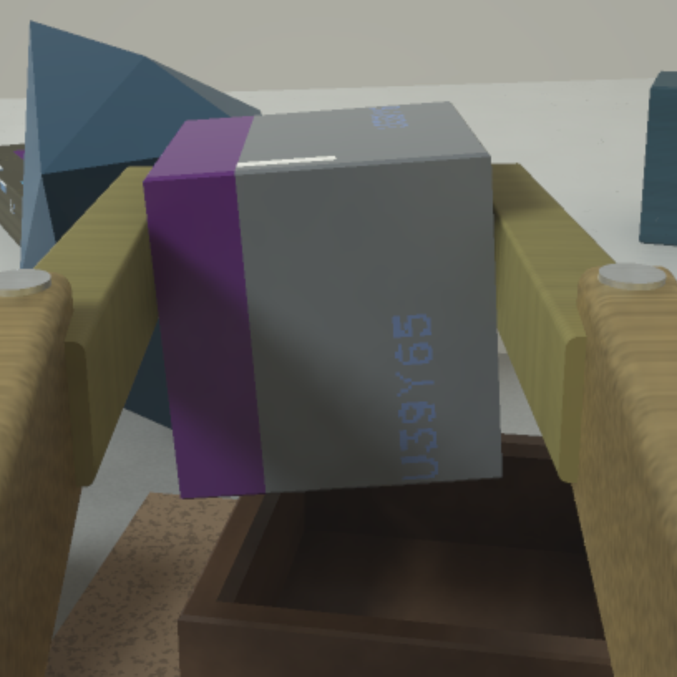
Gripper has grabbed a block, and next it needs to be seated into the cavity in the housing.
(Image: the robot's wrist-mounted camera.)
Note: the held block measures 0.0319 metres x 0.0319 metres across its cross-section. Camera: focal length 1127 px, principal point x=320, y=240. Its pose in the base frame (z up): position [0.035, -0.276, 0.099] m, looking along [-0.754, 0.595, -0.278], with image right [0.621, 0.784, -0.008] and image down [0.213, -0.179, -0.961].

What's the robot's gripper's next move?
Tilt the block's upper end 4 deg to the right, pivoting on its bottom. Twist it 10 deg clockwise, as seen from its upper end. Move the block 11 mm to the right and 6 mm toward the viewer. Then push it straight in.
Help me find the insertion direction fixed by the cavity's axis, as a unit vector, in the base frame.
[0.00, 0.00, -1.00]
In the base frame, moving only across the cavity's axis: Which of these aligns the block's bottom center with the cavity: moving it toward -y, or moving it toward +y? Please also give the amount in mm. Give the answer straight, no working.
4 mm +y
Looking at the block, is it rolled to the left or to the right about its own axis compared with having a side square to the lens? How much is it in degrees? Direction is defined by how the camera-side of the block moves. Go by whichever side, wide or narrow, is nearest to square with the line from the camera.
1 deg left
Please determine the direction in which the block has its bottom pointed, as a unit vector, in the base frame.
[0.05, 0.05, -1.00]
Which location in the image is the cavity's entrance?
x=434, y=516
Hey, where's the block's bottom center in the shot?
x=338, y=422
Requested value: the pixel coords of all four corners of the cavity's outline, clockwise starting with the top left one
x=303, y=432, x=595, y=453, x=616, y=633, x=231, y=595
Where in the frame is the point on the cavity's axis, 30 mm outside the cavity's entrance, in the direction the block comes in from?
x=439, y=251
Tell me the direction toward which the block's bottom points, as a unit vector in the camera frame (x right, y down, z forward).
[0.07, 0.96, 0.27]
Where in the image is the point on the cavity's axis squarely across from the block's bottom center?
x=435, y=450
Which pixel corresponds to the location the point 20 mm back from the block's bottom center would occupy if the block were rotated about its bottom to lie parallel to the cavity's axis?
x=338, y=252
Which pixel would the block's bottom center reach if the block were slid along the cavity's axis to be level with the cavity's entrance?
x=339, y=485
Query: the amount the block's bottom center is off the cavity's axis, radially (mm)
12
